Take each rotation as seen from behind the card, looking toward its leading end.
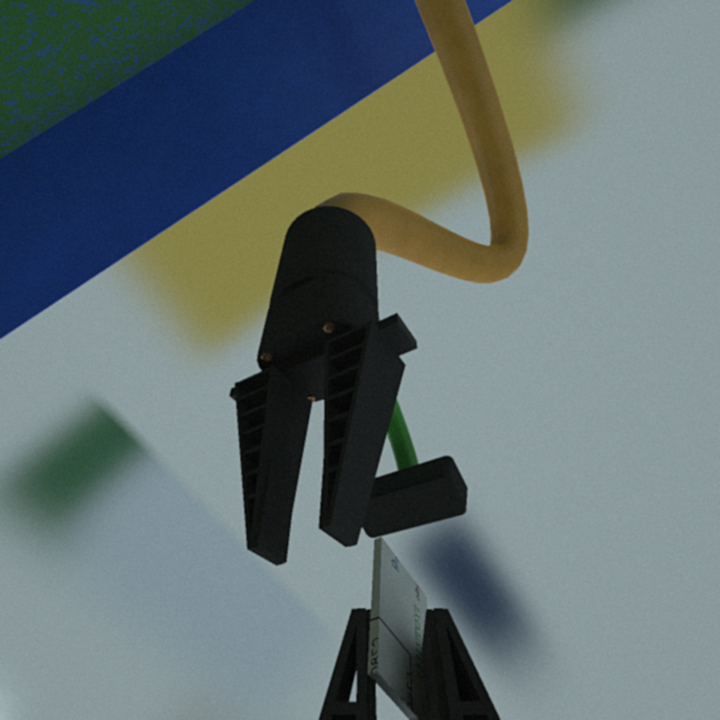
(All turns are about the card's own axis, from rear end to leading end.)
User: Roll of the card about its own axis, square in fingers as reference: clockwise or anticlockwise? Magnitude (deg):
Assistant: 31° anticlockwise
